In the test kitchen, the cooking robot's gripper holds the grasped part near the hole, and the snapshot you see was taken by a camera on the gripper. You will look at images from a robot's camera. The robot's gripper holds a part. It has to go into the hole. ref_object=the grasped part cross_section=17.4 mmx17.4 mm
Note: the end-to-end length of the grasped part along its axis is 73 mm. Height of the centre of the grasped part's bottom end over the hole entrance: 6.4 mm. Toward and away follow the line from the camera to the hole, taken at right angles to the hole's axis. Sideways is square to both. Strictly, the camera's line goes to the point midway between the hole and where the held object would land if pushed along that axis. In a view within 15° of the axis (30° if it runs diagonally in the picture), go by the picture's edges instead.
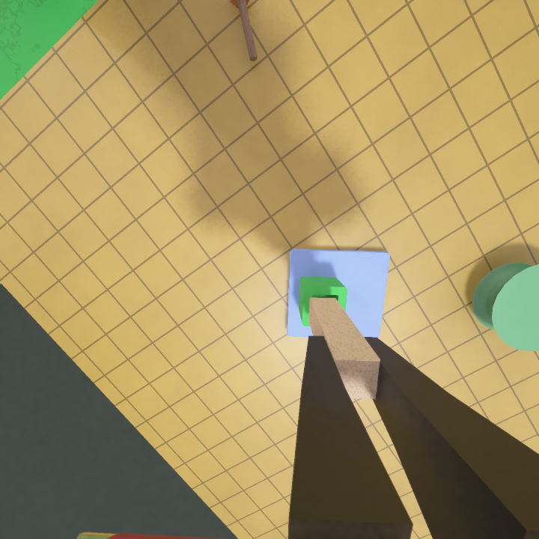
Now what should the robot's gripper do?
Shift the part 2 mm to the right and 2 mm away from the viewer. Then guide it straight in.
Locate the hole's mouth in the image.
(324, 307)
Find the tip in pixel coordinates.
(321, 309)
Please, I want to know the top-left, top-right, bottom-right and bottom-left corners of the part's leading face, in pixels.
(309, 297), (335, 297), (333, 321), (308, 321)
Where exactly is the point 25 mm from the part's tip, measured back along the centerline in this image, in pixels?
(329, 325)
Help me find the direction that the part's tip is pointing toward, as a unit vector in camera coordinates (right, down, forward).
[0.04, -0.21, 0.98]
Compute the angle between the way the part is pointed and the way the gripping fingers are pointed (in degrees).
2
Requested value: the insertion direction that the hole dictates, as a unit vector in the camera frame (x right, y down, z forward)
[0.04, -0.21, 0.98]
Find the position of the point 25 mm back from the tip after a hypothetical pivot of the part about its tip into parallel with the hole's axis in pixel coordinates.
(329, 325)
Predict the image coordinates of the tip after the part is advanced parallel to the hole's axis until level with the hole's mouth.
(320, 306)
